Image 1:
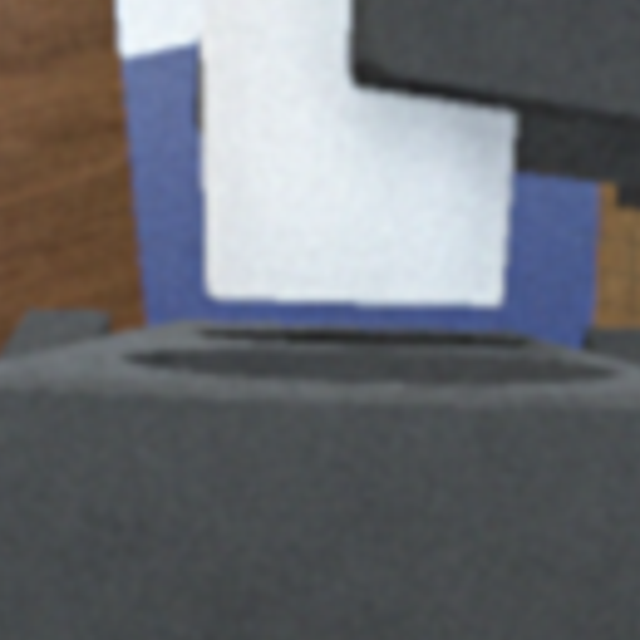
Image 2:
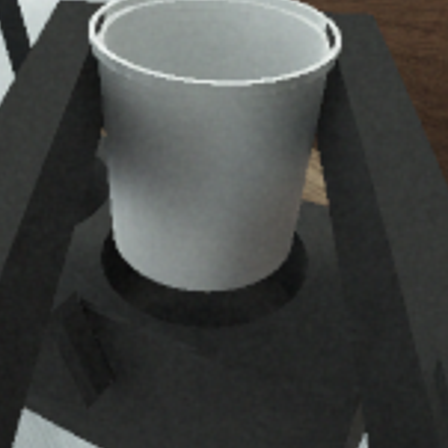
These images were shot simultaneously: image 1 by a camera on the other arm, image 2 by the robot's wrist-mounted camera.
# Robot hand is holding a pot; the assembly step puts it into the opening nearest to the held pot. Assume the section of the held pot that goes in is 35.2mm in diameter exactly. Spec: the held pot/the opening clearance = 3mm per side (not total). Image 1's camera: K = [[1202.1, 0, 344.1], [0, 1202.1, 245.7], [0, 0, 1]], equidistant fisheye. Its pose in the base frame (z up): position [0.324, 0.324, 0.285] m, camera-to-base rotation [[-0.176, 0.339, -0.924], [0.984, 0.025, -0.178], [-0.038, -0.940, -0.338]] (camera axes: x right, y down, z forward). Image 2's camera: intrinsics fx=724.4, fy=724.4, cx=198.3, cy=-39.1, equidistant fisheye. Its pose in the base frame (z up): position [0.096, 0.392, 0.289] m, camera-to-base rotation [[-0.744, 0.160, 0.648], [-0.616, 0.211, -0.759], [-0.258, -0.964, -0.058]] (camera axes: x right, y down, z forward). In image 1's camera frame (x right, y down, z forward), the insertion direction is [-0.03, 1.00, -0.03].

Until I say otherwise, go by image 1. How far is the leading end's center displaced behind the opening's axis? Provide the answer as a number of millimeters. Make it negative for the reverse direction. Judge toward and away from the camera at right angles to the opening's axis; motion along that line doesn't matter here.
-1
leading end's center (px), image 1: (354, 300)
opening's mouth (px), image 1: (364, 337)
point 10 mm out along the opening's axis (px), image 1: (366, 255)
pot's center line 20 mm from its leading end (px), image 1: (358, 135)
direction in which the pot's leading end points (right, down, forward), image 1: [-0.03, 1.00, -0.04]
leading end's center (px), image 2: (203, 231)
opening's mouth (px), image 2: (205, 254)
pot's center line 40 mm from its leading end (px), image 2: (214, 48)
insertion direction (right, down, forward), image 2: [-0.04, 0.95, 0.30]
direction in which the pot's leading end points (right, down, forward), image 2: [-0.04, 0.95, 0.30]
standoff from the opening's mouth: 5 mm
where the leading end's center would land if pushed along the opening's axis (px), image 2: (202, 249)
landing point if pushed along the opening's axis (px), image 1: (353, 337)
